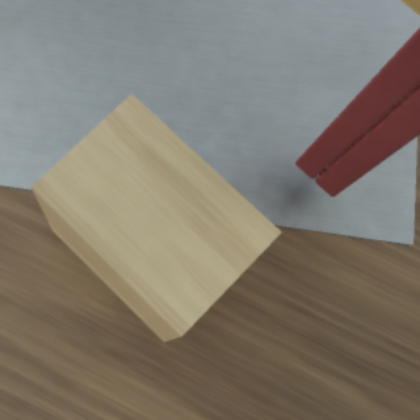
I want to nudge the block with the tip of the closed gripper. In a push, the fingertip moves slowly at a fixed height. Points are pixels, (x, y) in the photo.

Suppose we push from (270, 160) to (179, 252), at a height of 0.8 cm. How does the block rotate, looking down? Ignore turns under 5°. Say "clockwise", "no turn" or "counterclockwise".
clockwise
